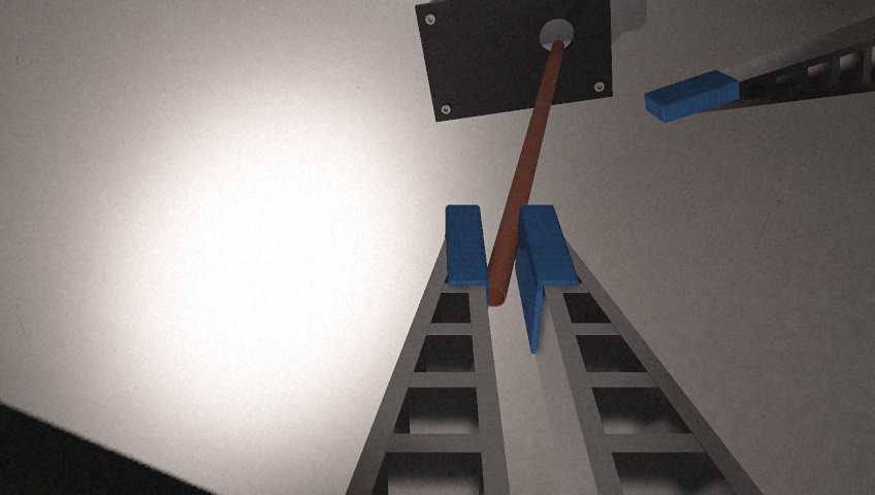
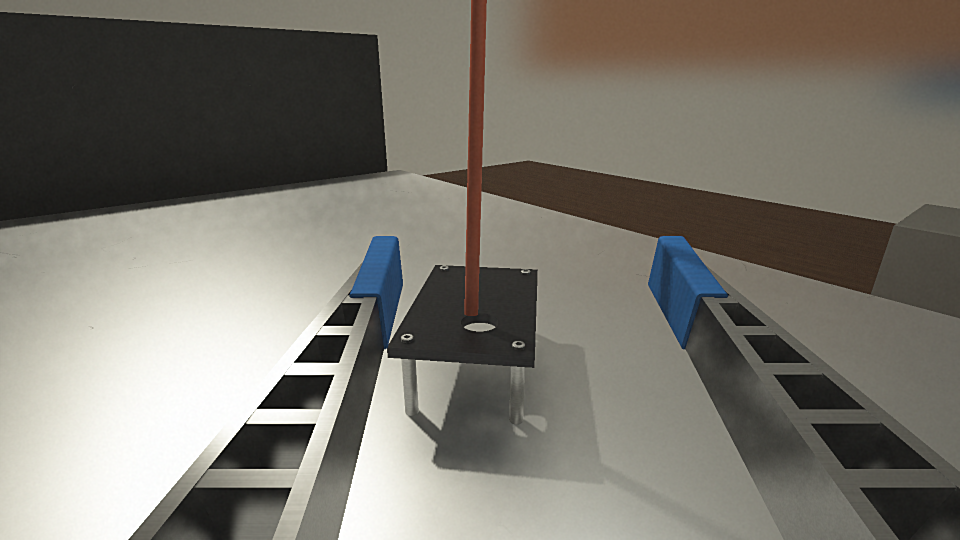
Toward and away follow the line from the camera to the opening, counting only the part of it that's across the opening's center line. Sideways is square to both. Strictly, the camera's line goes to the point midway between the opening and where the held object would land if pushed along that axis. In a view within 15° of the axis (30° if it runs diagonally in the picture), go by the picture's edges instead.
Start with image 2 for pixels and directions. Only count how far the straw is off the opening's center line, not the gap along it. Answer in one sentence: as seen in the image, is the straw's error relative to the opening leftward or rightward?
Its error is leftward.
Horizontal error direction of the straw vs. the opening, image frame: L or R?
L
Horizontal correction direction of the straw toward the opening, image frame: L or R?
R
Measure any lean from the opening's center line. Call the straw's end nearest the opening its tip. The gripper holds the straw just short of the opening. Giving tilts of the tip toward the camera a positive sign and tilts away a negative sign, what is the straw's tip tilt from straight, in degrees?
+10°
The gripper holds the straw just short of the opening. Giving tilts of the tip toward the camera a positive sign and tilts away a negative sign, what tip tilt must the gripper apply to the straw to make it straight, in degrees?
-10°
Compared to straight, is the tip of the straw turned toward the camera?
Yes
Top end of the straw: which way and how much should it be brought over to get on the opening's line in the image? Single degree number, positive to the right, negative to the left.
-2°
